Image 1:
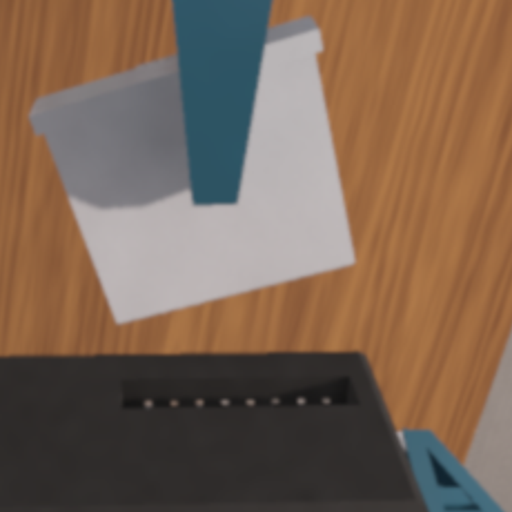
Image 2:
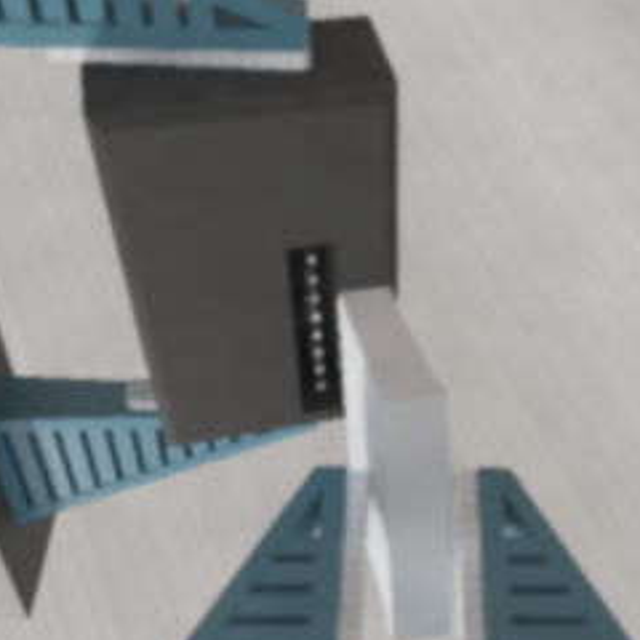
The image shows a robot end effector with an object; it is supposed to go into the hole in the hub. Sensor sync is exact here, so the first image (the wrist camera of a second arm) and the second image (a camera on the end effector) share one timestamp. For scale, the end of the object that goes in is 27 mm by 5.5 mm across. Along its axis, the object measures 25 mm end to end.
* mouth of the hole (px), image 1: (238, 391)
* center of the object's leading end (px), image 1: (232, 284)
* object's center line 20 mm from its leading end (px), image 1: (183, 113)
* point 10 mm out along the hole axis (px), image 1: (241, 317)
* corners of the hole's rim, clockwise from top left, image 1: (121, 379), (350, 376), (360, 404), (120, 408)
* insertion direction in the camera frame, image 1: [0.00, 0.83, 0.55]
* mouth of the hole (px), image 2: (319, 334)
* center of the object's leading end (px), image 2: (369, 397)
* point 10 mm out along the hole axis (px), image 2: (334, 393)
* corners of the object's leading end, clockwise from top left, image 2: (337, 291), (388, 286), (396, 489), (352, 496)
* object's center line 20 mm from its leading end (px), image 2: (407, 498)
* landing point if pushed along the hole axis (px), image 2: (348, 325)
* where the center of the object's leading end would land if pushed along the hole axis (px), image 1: (228, 374)

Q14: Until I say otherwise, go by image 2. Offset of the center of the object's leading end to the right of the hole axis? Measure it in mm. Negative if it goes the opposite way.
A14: +3.8

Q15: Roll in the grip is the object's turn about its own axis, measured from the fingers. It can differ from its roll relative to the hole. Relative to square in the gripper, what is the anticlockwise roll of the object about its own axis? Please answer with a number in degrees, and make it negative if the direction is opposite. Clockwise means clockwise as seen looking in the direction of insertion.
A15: +2

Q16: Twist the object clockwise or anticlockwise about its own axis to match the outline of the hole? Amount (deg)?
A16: anticlockwise, 1°

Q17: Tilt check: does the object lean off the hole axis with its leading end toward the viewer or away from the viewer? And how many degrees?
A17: away, 16°

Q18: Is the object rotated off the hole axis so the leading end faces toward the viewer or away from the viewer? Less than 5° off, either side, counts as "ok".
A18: away
